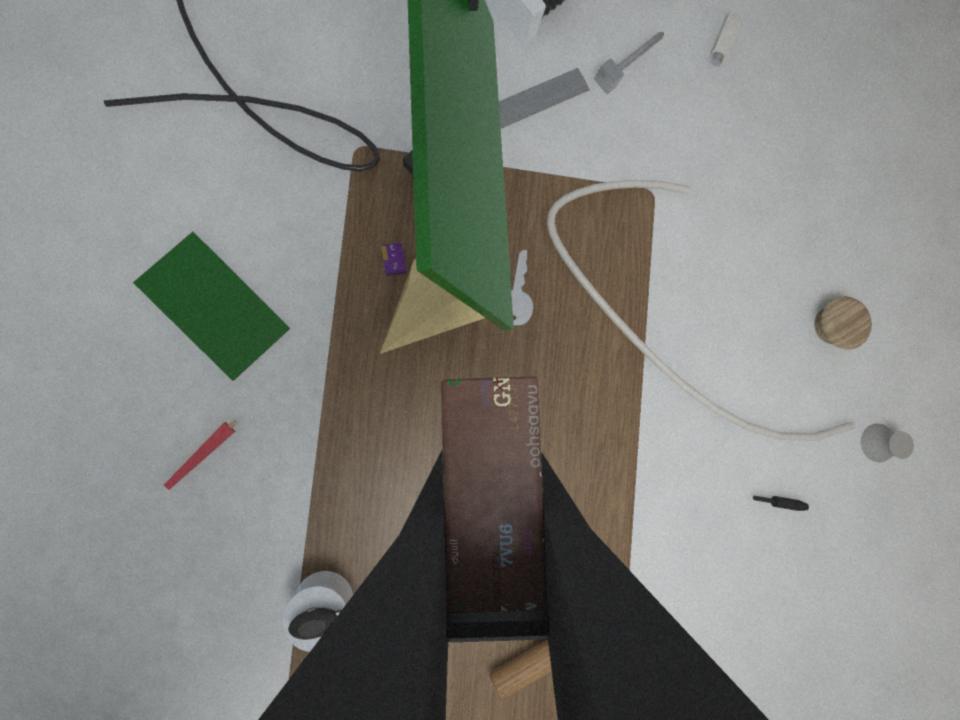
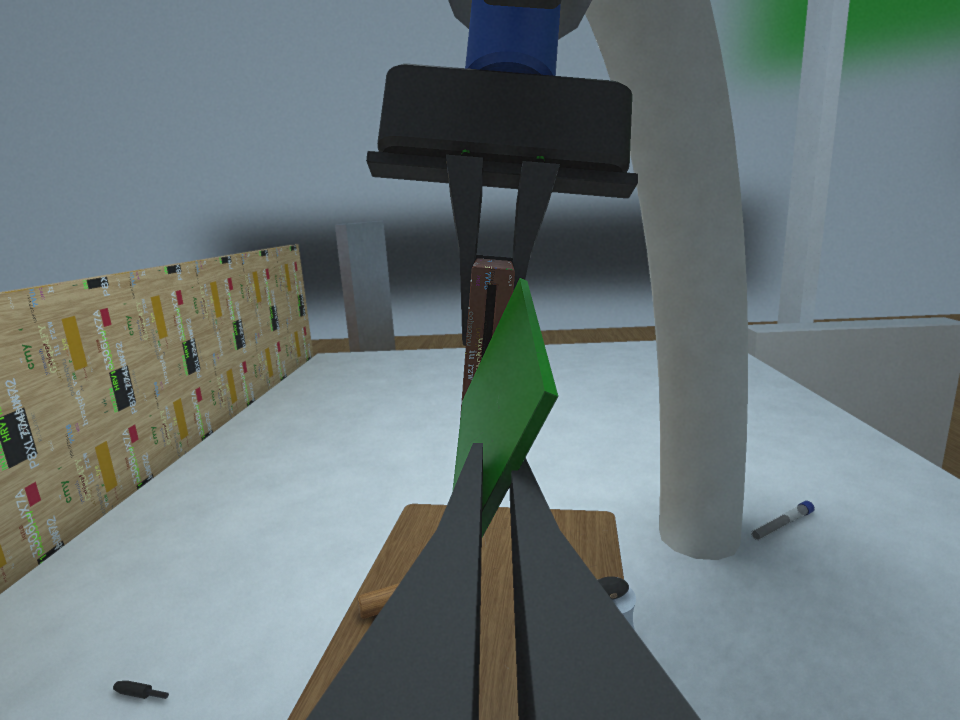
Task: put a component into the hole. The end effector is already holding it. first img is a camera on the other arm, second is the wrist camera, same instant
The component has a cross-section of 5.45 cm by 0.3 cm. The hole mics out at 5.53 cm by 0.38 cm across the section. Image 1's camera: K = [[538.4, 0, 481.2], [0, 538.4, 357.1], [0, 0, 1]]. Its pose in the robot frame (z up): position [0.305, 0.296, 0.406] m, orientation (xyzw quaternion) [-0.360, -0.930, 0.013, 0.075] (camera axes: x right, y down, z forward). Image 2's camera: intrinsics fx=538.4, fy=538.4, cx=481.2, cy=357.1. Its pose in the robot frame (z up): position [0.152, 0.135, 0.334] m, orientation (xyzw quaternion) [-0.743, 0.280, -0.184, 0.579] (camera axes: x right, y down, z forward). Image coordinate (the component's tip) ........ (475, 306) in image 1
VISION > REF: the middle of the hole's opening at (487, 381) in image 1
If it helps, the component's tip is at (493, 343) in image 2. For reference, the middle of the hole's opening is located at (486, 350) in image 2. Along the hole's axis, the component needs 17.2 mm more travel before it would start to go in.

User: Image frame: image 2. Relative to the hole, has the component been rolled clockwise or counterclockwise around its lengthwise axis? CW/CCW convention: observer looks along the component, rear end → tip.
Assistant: clockwise
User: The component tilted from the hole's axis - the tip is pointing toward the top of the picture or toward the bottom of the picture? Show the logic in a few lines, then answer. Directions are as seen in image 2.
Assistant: Tip at (493, 343)
50 mm back along its center line: (494, 400)
If it were straight, that would be at (492, 382)
The difference has a component of 18.5 px toward the bottom of the picture
At about 3.22 px/mm, that's 18.5 / 3.22 = 5.7 mm
Its rear end leans asin(5.7 / 50) = 7° that way, so its tip points toward the top of the picture
Answer: up
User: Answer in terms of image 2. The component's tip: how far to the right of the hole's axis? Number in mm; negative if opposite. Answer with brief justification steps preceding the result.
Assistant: Tip at (493, 343), hole at (486, 350)
Gap along the axis ≈ 17.2 mm
Pushed straight in, it lands at (493, 333)
Its miss has a component of 7.2 px right
Scale that way ≈ 2.4 px/mm
Offset = 7.2 / 2.4 = 3.0 mm
Answer: 3.0
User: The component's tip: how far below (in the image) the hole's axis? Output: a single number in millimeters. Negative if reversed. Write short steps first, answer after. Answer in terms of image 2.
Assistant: Tip at (493, 343), hole at (486, 350)
Gap along the axis ≈ 17.2 mm
Pushed straight in, it lands at (493, 333)
Its miss has a component of 17.1 px toward the top of the picture
Scale that way ≈ 2.34 px/mm
Offset = 17.1 / 2.34 = 7.3 mm
Answer: -7.3
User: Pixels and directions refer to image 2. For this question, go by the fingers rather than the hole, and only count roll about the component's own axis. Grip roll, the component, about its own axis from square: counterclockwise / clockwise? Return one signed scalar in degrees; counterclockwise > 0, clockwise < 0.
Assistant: -24
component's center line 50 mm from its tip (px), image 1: (464, 110)
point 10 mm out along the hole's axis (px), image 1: (486, 340)
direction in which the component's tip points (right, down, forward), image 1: [0.05, 0.98, -0.18]
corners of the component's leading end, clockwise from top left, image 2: (519, 277), (527, 280), (469, 403), (462, 400)
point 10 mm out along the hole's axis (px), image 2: (485, 356)
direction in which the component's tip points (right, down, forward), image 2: [0.02, -0.37, 0.93]
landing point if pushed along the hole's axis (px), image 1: (477, 381)
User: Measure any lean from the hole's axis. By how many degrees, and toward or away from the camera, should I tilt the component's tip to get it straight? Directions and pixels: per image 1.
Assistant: 7 degrees, away from the camera.
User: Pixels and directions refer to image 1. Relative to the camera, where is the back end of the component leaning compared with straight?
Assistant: Away from the camera
